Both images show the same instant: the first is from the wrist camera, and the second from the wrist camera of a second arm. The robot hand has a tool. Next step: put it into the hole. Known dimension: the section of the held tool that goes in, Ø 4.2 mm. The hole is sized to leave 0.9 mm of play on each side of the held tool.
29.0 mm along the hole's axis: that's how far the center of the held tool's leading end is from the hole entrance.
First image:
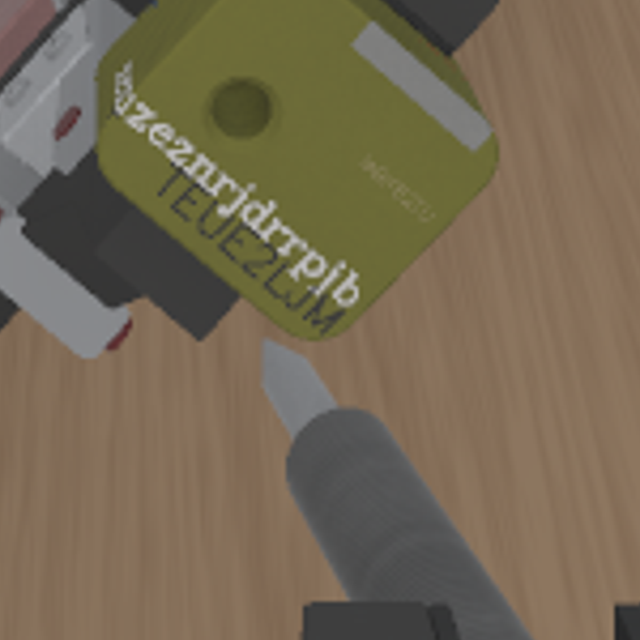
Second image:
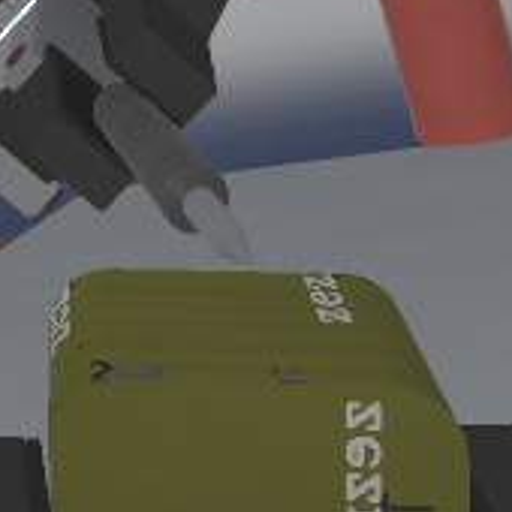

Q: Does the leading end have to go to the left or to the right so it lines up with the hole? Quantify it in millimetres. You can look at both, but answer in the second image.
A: Left, 4.4 mm
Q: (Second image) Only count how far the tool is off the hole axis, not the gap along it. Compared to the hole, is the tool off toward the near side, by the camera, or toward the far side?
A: Toward the far side, 5.5 mm.
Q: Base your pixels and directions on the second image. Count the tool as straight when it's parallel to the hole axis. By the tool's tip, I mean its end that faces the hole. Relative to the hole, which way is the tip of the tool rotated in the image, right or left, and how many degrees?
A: Right, 11 degrees
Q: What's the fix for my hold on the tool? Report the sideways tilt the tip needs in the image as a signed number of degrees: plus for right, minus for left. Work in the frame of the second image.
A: -11°
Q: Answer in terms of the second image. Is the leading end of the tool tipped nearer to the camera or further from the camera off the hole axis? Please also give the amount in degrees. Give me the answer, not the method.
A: Nearer, 1°
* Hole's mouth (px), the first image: [242, 114]
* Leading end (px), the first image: [265, 342]
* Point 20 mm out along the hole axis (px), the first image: [263, 211]
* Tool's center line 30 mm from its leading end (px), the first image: [390, 543]
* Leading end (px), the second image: [249, 263]
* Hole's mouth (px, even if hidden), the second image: [233, 377]
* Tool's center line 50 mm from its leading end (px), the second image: [134, 126]
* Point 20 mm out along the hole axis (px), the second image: [205, 264]
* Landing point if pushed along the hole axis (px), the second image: [300, 427]
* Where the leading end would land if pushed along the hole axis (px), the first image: [235, 182]
